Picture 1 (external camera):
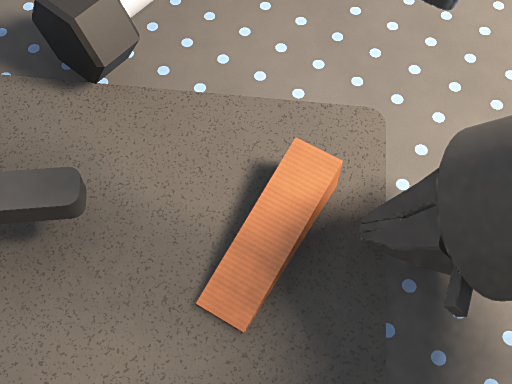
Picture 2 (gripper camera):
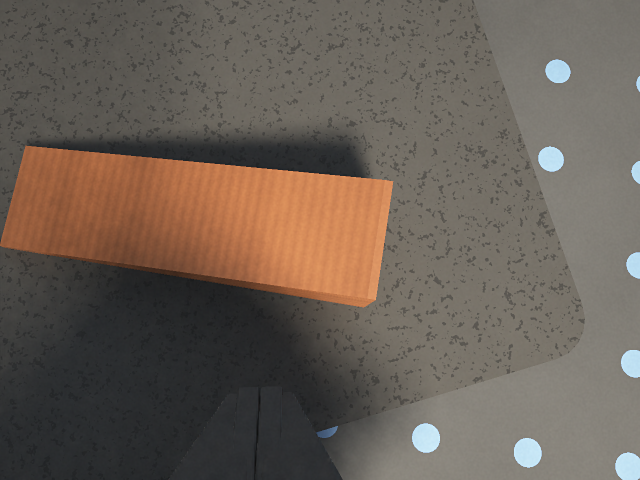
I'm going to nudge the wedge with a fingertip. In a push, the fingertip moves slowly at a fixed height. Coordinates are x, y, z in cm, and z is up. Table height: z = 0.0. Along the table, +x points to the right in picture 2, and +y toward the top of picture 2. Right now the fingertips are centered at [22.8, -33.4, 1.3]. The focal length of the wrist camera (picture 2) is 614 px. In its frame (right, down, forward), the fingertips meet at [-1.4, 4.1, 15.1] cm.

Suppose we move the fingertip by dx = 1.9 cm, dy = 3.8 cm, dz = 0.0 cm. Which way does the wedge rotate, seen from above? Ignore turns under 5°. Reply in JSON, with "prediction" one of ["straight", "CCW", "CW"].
{"prediction": "CCW"}

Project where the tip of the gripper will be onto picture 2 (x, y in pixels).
[339, 256]

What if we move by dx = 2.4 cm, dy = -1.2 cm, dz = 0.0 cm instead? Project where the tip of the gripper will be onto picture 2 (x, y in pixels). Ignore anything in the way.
[357, 459]
